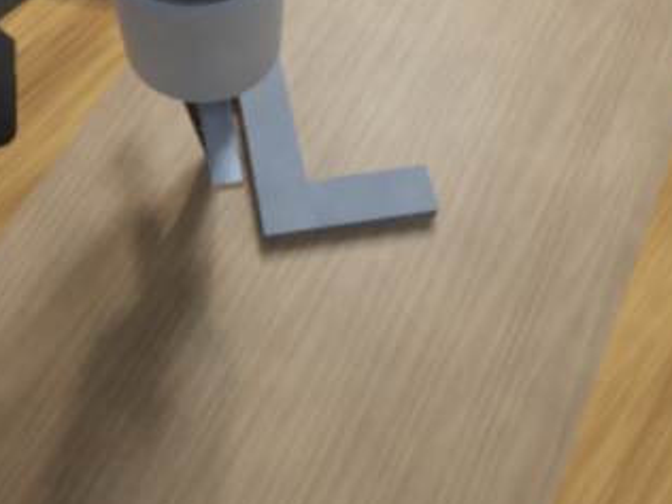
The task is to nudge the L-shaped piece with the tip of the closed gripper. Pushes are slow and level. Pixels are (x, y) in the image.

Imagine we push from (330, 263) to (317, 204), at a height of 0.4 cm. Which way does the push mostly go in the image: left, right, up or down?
up

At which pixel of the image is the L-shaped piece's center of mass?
(308, 165)

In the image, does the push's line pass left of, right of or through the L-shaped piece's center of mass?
Through it

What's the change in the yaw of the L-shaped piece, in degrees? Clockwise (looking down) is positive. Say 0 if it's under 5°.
0
